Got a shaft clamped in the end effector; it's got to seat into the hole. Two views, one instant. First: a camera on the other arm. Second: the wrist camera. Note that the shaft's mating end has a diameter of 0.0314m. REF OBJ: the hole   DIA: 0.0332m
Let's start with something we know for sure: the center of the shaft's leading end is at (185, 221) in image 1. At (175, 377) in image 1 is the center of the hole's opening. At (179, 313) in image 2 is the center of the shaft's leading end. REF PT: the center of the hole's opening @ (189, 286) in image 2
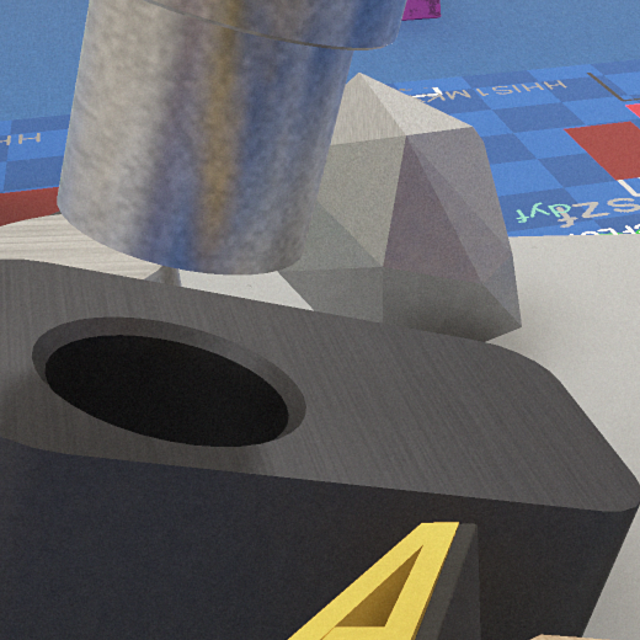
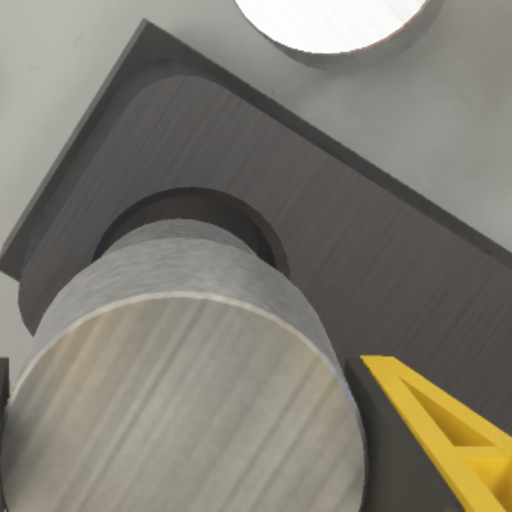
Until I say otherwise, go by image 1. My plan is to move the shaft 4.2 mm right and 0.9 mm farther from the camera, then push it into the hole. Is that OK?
Not yet. Swing the shaft's rear end 3° right and 3° farther from the camera, pivoting on its tip. Then make that move, and slide it straight in.
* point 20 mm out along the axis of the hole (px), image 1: (212, 249)
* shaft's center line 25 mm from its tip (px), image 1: (222, 41)
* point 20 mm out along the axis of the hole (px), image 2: (199, 321)
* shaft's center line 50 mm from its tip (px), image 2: (180, 446)
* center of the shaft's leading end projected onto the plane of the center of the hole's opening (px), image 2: (169, 274)
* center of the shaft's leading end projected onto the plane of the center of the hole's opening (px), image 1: (143, 373)
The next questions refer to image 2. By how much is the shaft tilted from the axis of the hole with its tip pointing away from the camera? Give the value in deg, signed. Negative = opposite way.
1
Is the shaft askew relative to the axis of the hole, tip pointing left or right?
right
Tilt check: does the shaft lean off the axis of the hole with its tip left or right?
right
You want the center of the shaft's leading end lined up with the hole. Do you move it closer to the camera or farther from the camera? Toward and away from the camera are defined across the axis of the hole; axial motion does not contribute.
farther
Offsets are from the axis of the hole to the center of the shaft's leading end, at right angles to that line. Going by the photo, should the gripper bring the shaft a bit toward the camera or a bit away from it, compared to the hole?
A bit away from the camera, 3.2 mm.
